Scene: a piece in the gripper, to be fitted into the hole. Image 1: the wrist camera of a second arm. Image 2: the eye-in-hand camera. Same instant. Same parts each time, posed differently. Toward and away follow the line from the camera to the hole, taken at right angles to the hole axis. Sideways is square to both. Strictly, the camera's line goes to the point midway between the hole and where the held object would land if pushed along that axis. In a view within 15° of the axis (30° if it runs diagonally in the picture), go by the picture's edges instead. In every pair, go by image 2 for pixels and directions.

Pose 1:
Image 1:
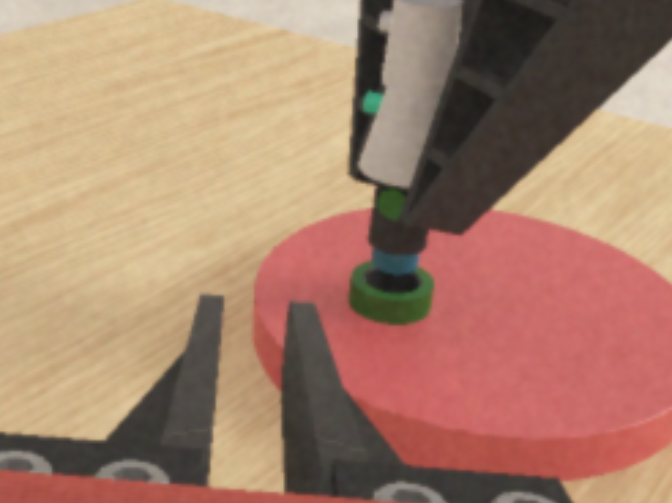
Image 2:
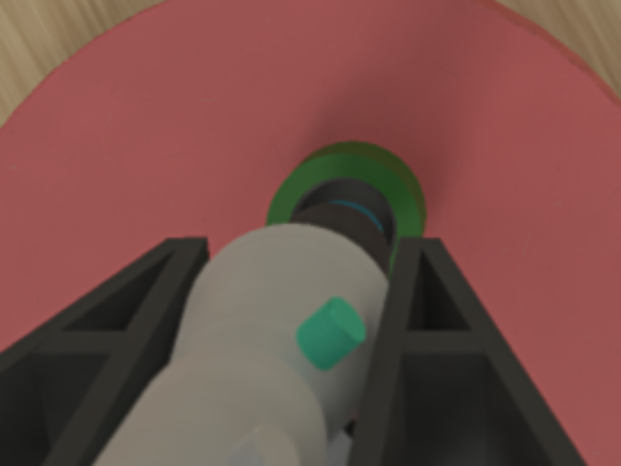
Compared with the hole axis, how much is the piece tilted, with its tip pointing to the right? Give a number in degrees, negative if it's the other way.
0
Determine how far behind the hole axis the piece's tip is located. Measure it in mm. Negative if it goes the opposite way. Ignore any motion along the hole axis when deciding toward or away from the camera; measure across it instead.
0
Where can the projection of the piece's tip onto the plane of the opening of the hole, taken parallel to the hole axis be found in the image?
(347, 234)

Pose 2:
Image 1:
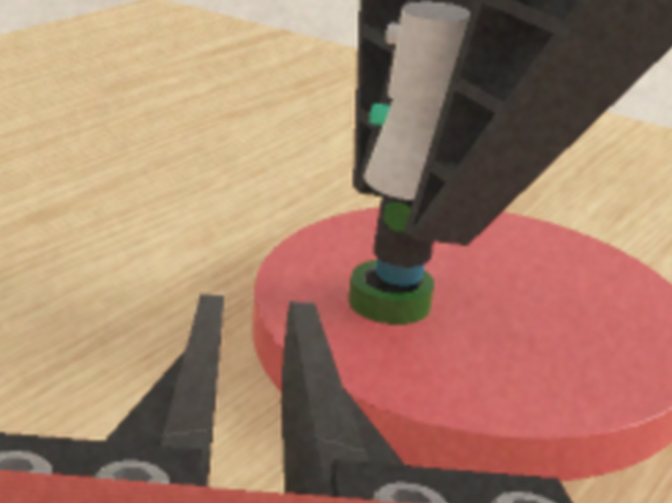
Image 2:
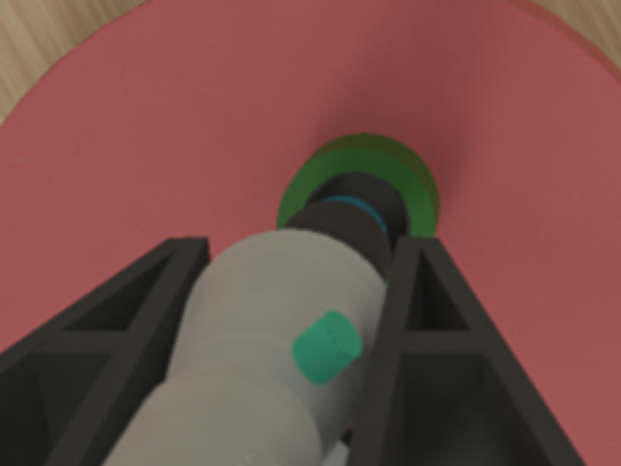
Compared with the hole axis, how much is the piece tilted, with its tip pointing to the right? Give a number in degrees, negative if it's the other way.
1
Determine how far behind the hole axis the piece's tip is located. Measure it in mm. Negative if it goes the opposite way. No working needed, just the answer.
1
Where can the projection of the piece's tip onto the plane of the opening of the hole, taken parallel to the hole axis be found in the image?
(345, 233)

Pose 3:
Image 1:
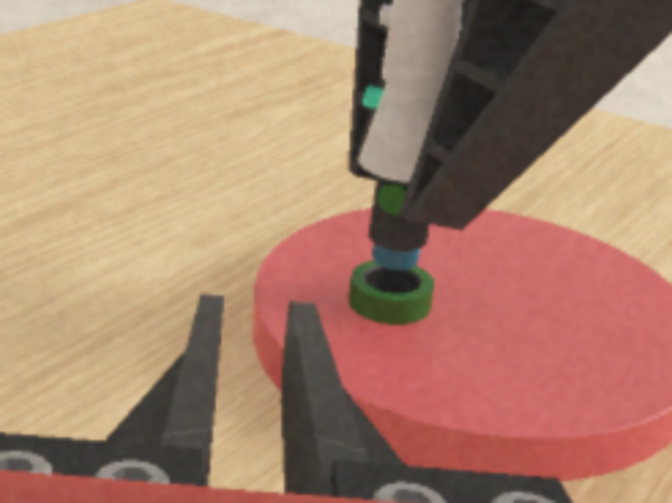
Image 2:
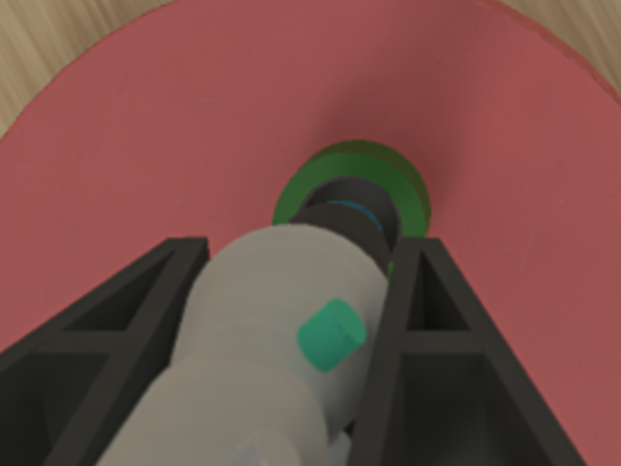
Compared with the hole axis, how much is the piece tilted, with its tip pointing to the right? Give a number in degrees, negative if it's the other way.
0
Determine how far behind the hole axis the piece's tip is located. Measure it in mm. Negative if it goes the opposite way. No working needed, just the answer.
0
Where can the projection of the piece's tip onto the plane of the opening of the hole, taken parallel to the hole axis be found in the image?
(348, 229)

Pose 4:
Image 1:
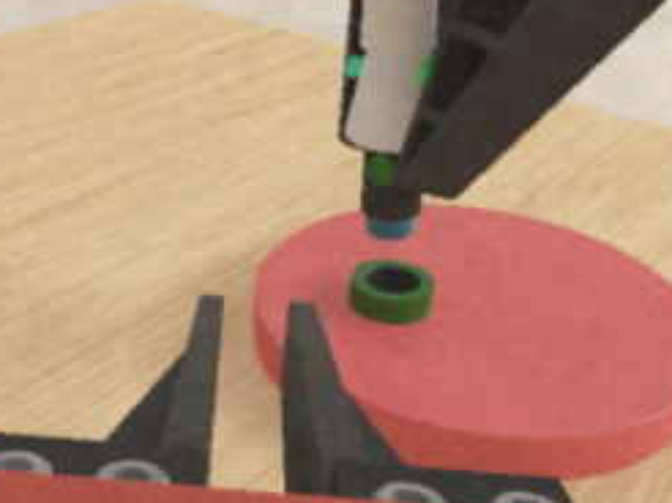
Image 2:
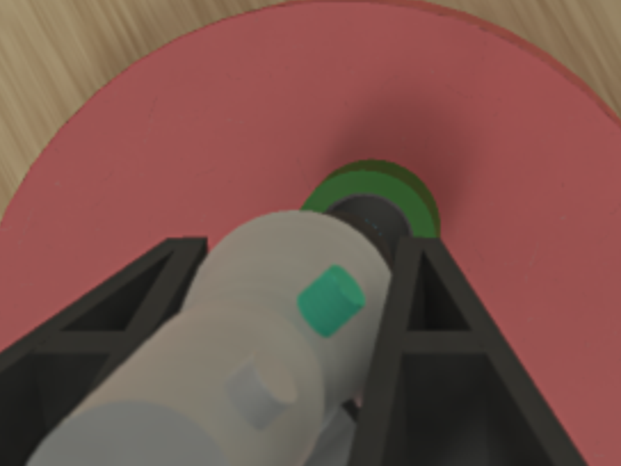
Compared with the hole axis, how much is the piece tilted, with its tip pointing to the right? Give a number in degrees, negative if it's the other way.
3
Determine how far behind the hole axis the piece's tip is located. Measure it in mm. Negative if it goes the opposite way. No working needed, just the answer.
-2
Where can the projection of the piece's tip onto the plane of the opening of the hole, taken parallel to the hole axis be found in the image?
(363, 226)

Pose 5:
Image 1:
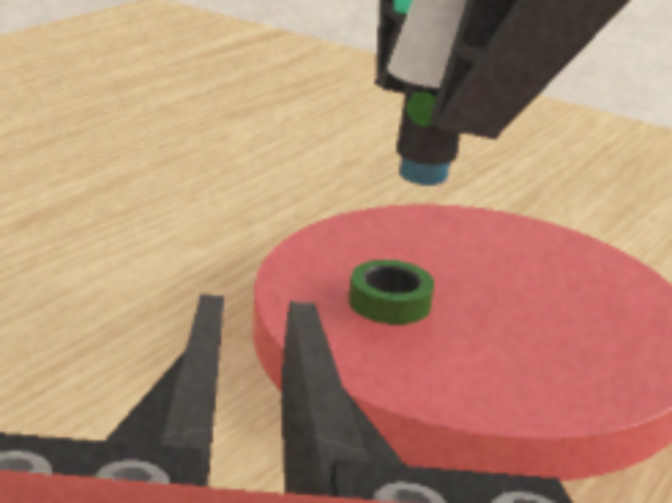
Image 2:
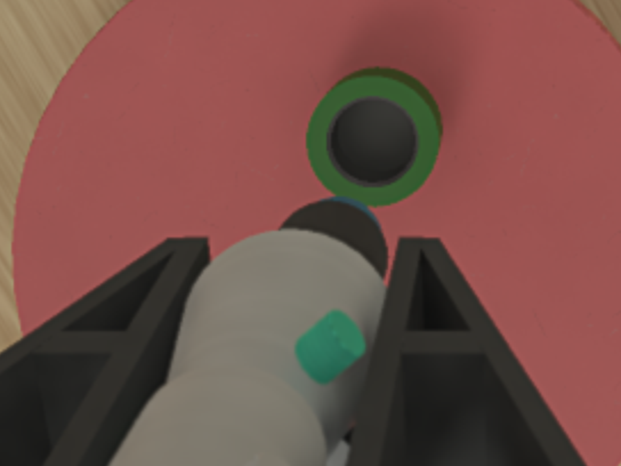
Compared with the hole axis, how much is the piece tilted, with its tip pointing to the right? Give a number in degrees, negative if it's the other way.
0
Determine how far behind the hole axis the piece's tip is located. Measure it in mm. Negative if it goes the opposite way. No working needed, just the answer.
4
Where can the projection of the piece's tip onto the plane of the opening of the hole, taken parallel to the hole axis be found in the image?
(372, 171)

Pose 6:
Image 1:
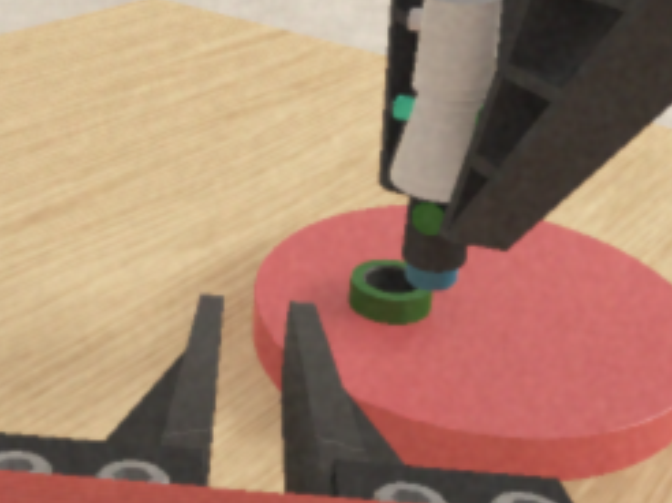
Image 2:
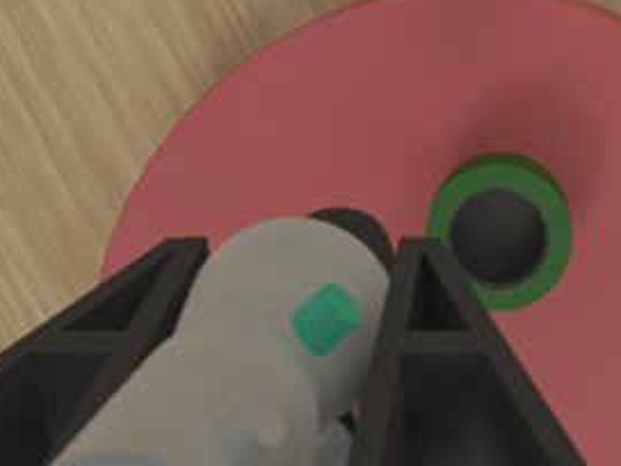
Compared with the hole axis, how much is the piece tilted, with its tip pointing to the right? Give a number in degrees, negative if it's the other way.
3
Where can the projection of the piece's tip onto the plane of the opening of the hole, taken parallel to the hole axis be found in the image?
(362, 223)
